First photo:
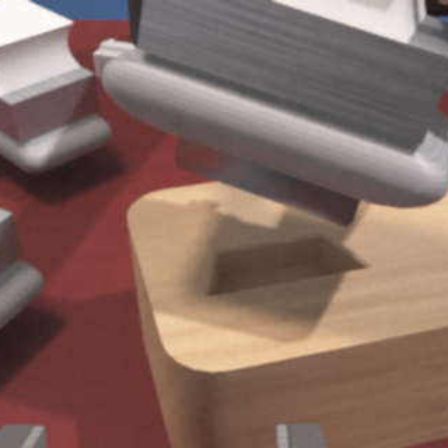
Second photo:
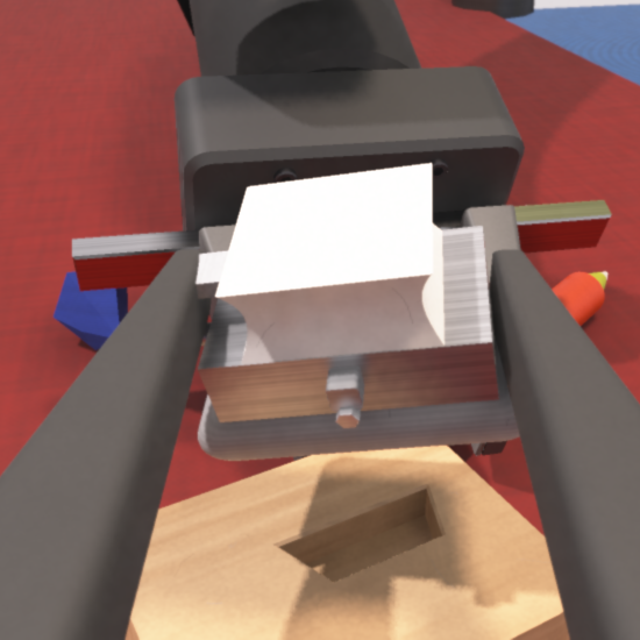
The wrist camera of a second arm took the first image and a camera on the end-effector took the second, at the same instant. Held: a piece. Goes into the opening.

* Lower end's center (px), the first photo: (269,185)
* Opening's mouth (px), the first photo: (280,260)
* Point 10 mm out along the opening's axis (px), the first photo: (283,209)
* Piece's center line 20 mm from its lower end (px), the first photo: (308,42)
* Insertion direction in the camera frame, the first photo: [-0.01, 0.72, 0.69]
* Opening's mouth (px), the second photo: (372,534)
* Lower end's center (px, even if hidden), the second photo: (380,425)
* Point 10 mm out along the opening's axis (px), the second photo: (372,482)
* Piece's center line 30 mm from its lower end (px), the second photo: (340,266)
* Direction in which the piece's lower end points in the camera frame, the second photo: [0.19, 0.76, 0.62]
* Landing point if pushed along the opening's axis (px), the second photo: (379,512)
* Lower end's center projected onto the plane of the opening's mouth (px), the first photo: (266,277)

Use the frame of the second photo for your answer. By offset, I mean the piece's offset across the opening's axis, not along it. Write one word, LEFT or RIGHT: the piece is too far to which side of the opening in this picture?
RIGHT

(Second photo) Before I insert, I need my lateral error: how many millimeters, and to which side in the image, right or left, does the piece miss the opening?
1.1 mm, right

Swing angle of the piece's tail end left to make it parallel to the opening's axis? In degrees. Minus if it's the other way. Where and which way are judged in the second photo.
-10

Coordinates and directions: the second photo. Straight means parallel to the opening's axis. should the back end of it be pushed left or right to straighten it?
right

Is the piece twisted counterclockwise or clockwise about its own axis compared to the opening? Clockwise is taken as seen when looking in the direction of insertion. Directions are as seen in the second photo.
Clockwise

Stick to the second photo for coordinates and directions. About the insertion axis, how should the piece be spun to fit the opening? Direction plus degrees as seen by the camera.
CCW 34°

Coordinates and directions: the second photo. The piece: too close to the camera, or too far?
Too far

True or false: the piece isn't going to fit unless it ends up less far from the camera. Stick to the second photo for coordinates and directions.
True

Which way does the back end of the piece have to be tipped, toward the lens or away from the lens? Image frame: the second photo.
Away from the lens

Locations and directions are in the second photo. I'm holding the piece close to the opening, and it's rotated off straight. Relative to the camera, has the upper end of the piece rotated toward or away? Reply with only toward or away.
toward
